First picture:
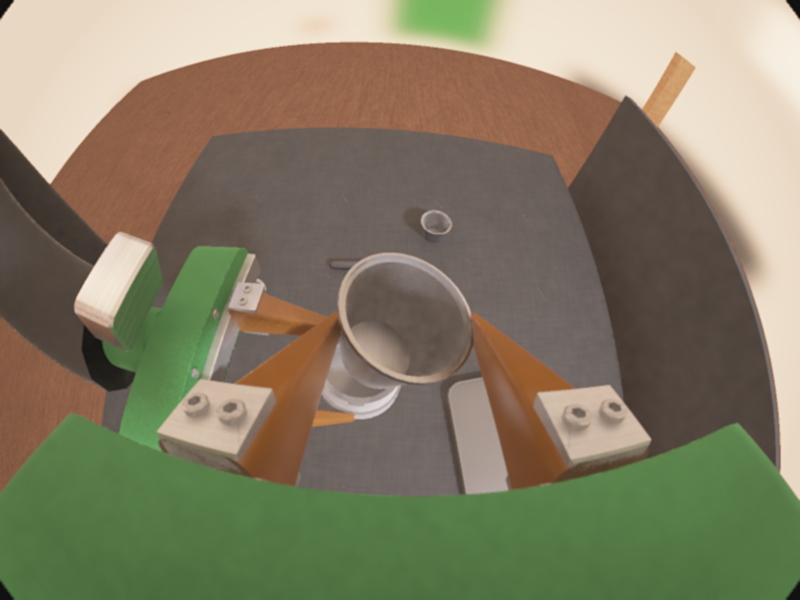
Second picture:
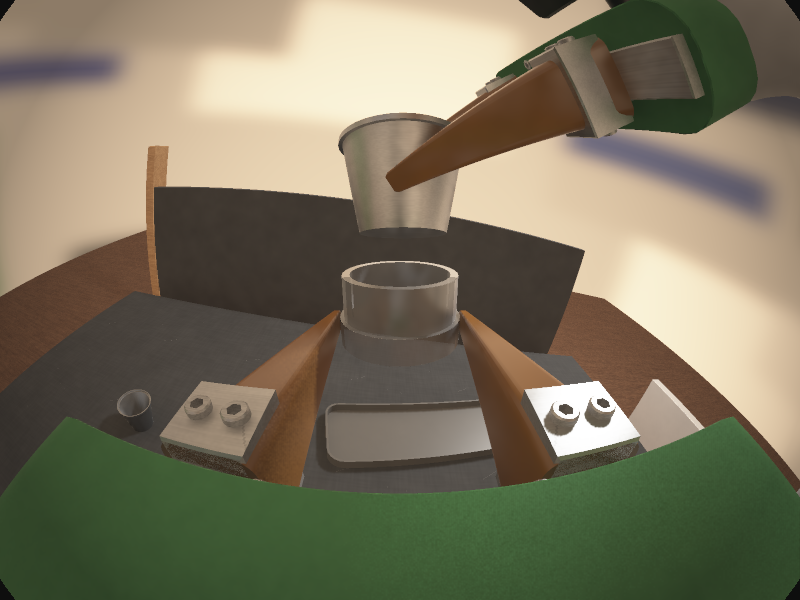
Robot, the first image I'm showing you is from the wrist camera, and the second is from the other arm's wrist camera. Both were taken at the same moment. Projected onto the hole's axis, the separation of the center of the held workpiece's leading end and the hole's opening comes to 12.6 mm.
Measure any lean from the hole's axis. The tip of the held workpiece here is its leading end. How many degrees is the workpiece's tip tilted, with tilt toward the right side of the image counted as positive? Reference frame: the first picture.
-14°

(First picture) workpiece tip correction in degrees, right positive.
14

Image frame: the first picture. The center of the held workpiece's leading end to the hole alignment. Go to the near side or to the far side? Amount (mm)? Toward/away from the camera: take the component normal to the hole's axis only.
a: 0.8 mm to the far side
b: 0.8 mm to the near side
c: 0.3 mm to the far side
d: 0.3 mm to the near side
a

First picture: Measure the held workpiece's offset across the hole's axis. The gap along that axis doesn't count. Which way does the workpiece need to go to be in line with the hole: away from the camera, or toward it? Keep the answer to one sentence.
It needs to go away from the camera.

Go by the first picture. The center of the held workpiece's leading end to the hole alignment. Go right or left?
Left

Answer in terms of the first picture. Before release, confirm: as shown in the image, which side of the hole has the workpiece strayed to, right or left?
Right
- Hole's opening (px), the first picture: [360, 360]
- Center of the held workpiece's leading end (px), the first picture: [376, 352]
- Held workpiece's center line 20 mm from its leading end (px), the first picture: [395, 331]
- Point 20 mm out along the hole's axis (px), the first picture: [362, 340]
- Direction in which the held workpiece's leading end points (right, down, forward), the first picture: [-0.38, 0.52, 0.76]
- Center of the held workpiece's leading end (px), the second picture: [403, 233]
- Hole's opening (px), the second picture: [400, 272]
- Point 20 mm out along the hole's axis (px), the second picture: [400, 213]
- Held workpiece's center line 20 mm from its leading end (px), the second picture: [402, 179]
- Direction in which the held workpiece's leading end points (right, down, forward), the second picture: [0.00, 1.00, 0.09]
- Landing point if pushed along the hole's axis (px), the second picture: [402, 268]
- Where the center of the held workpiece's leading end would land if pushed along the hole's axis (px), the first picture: [374, 364]

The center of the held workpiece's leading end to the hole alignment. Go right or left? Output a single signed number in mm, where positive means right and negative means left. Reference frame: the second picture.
-1.0
